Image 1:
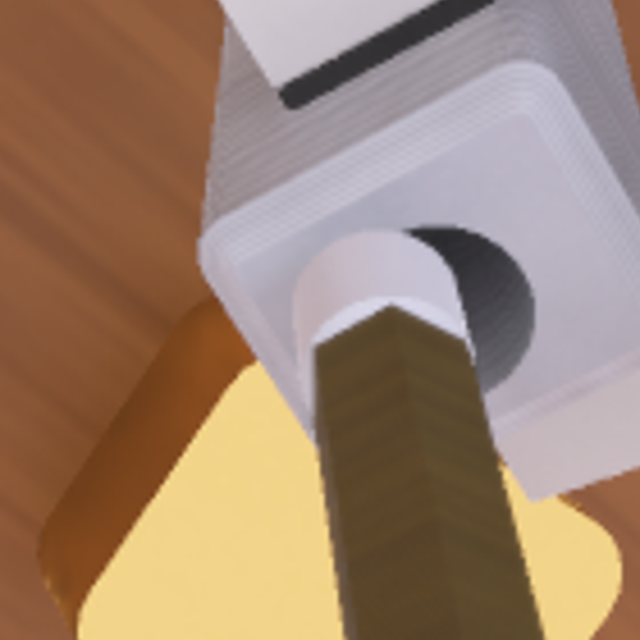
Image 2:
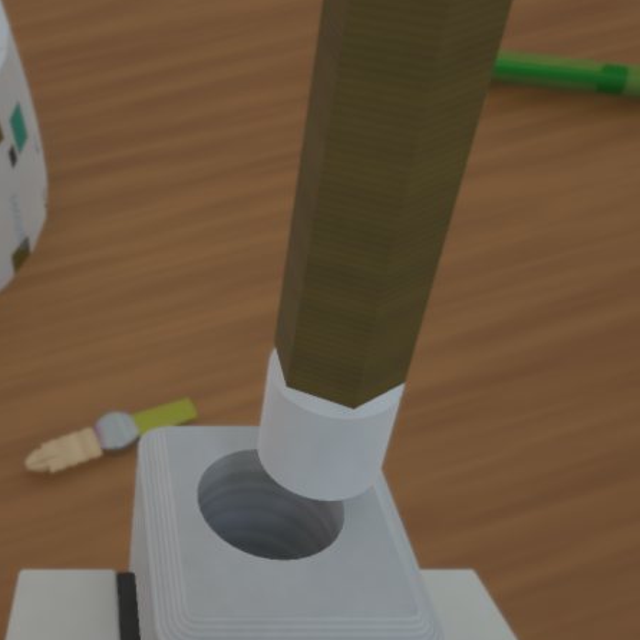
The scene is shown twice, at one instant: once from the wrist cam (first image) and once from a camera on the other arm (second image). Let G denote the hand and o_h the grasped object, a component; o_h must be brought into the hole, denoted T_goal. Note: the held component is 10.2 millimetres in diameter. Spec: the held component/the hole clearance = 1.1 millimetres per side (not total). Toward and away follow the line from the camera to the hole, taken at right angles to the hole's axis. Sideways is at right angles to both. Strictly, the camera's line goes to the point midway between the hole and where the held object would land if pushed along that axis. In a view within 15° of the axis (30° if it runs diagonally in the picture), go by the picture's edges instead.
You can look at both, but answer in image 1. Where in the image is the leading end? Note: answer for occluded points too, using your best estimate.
(373, 300)
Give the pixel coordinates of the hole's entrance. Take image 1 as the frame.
(435, 317)
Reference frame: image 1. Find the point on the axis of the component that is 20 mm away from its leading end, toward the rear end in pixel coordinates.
(403, 450)
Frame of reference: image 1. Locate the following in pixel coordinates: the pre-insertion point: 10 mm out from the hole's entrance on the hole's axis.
(439, 386)
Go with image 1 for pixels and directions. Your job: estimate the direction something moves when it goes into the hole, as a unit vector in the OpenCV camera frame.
[0.10, -0.46, 0.88]
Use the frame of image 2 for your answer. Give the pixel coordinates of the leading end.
(317, 460)
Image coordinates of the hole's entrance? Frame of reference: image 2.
(269, 501)
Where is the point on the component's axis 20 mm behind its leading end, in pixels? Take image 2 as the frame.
(355, 274)
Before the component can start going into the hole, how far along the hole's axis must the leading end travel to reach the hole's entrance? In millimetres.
2.8 mm
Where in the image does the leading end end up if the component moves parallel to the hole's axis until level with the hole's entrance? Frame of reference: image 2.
(311, 482)
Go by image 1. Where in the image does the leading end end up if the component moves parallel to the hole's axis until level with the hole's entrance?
(373, 282)
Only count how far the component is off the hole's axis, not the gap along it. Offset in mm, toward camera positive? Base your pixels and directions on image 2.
-3.4 mm
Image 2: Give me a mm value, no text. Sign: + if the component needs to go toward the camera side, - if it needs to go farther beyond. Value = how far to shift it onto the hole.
3.4
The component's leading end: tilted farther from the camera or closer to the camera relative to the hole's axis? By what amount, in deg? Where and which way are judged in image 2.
4 degrees farther
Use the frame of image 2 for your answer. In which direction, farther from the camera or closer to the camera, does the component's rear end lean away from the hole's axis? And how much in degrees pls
4 degrees closer
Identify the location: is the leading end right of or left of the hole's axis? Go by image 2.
Right
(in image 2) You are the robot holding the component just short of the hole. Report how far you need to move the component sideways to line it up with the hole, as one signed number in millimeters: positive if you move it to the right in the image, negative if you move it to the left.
-3.0 mm
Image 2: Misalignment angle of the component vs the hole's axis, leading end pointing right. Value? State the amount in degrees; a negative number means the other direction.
1
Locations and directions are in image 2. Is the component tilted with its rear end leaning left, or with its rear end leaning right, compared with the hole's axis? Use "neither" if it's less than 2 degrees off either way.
neither
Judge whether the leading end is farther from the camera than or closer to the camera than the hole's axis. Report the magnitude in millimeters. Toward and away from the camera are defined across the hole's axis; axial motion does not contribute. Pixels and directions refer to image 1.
2.6 mm closer
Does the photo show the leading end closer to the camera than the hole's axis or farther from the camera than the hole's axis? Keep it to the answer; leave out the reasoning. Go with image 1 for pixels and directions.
Closer
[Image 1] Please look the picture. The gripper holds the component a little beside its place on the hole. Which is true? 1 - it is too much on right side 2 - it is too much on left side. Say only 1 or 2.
2
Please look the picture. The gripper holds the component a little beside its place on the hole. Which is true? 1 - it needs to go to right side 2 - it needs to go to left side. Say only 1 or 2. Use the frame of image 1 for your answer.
1
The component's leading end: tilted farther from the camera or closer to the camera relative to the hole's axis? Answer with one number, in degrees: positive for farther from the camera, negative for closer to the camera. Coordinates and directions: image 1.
-1
